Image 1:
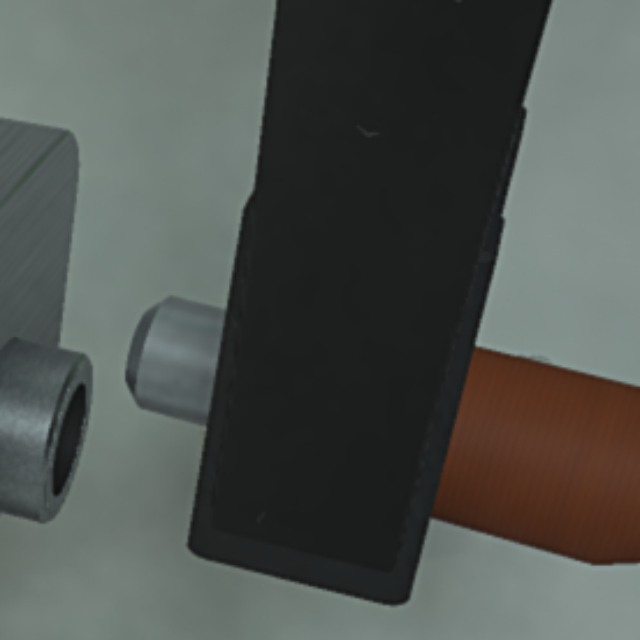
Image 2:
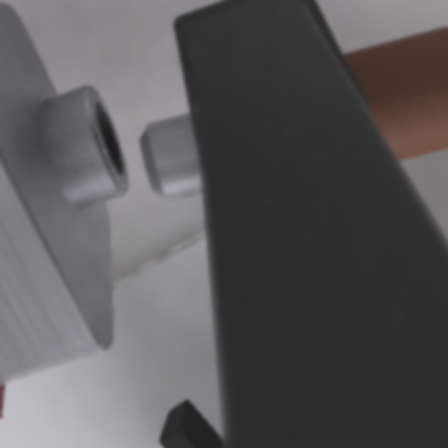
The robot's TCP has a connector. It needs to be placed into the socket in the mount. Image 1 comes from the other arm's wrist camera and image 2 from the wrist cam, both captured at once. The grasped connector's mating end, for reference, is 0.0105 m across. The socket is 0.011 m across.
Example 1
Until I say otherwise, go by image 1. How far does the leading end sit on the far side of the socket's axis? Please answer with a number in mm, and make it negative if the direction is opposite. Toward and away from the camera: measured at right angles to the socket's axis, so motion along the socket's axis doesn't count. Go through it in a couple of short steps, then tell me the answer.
Image 1: leading end at [140, 347], socket at [69, 439]
Image 2: leading end at [147, 165], socket at [109, 138]
Let g be the gap along the axis, d the offset away from image 1's camera, and s the offset downward in image 1
s ≈ -9.7 mm
In image 1 it looks 4.3 mm out along the axis: 0.98 g + 0.19 d + 0.01 s = 4.3
In image 2 it looks 4.9 mm across the axis (down is positive): -1.0 d - 0.03 s = 4.9
Solving: g = 5.4 mm, d = -4.6 mm
So: -4.6
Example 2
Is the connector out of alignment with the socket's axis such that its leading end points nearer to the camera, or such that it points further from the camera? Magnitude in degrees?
Further, 4°
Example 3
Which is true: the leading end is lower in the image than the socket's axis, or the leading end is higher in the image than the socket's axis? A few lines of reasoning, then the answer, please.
Leading end at [140, 347], socket at [69, 439]
Gap along the axis ≈ 5.3 mm
Pushed straight in, it lands at [83, 335]
Its miss has a component of 104.8 px toward the top of the picture
Scale that way ≈ 10.84 px/mm
Offset = 104.8 / 10.84 = 9.7 mm
So: Higher
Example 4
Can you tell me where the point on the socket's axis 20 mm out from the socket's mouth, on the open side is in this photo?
[281, 490]
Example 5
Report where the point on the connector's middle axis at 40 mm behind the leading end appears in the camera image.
[605, 473]
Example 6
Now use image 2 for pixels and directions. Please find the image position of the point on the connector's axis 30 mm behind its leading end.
[374, 105]
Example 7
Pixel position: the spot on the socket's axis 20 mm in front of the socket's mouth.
[243, 91]
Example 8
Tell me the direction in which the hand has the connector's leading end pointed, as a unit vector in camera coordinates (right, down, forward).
[-0.96, 0.27, 0.11]
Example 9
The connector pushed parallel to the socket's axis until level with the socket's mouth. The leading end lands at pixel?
[109, 178]
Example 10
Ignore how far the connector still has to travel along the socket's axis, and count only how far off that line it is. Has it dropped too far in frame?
Yes
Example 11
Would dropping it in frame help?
No
